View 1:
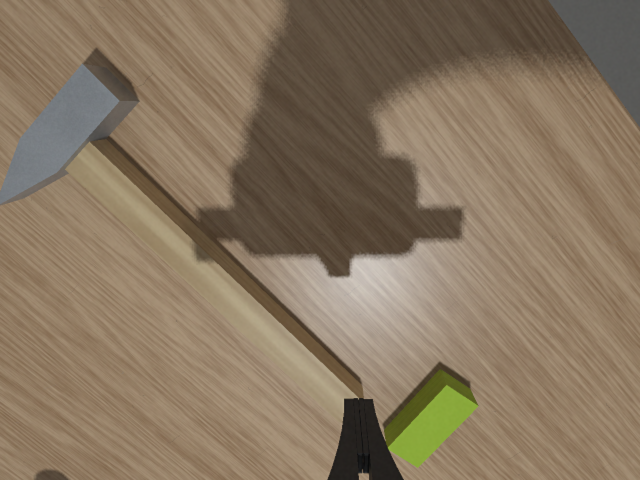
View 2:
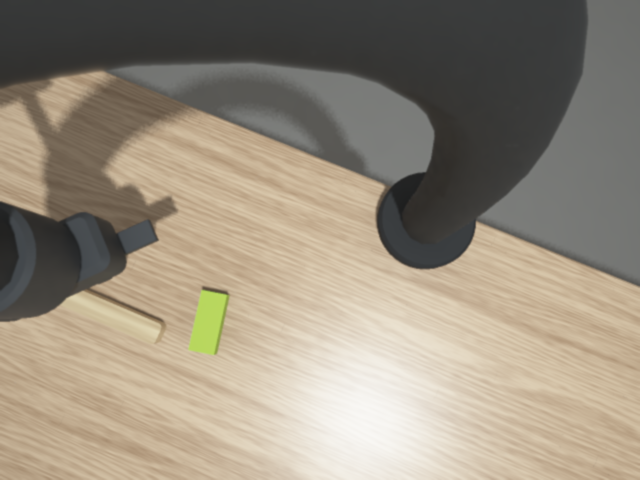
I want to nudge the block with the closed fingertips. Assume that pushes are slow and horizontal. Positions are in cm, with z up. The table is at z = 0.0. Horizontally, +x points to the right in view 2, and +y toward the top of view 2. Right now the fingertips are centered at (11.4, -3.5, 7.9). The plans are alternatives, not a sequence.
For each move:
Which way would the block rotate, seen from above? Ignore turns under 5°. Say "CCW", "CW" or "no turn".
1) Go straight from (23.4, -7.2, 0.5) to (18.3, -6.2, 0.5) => CCW
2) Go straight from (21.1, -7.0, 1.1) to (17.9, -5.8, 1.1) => CCW
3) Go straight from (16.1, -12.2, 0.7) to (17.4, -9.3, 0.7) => no turn
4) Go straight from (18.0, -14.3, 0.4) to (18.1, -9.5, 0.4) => no turn
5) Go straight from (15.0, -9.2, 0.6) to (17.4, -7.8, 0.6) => CCW
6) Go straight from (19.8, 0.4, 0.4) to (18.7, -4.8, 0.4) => no turn
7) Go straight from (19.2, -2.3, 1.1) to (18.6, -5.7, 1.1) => no turn
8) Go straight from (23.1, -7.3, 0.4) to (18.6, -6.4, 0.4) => CCW
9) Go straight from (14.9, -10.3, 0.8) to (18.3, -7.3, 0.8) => CCW
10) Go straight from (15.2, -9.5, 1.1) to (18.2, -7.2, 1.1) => CCW
